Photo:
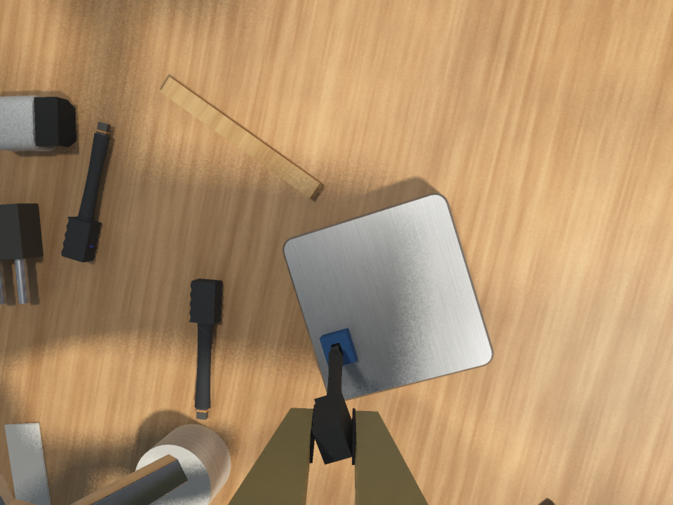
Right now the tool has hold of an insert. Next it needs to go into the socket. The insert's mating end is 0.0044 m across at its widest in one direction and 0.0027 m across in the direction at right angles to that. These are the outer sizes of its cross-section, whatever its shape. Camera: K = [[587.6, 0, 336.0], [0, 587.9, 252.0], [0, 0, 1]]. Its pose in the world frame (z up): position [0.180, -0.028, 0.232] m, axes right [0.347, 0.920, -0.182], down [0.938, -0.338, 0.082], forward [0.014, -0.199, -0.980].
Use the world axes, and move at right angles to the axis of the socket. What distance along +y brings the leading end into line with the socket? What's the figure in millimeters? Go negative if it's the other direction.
0.0
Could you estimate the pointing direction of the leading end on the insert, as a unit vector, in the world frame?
[-0.22, -0.09, -0.97]
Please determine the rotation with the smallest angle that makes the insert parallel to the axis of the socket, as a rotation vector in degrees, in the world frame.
[5, -12, 0]
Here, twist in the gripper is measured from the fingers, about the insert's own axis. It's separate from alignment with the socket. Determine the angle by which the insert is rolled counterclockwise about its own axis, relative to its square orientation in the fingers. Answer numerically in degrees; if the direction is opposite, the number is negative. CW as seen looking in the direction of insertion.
21
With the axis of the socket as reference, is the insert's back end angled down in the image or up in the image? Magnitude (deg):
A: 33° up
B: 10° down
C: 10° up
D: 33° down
B
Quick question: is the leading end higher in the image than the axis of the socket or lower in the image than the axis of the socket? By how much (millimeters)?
0.0 mm
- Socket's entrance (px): (337, 350)
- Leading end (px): (336, 351)
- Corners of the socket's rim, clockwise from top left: (330, 345), (339, 342), (343, 355), (334, 358)
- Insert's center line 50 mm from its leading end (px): (333, 426)
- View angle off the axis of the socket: 18°
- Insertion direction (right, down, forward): [0.18, -0.08, 0.98]
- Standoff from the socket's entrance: 2.0 mm
